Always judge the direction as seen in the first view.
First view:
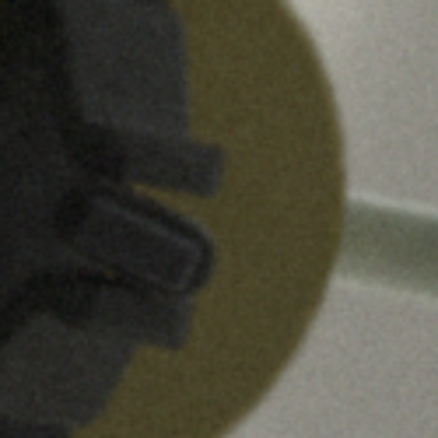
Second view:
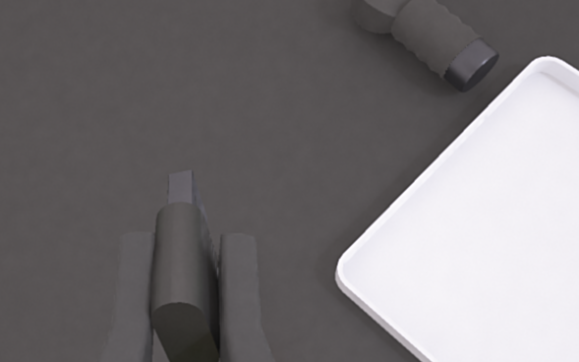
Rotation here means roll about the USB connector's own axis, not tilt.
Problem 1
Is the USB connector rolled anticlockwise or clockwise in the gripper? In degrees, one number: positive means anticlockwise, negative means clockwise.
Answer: -15

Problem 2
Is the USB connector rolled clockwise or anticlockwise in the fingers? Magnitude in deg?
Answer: 15° clockwise
